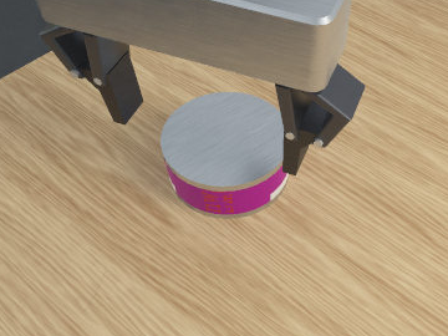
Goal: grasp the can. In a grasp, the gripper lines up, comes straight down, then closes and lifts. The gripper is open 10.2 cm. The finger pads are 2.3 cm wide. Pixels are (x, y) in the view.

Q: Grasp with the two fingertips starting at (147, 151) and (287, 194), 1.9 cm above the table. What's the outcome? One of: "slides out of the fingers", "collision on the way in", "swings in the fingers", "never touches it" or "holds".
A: holds
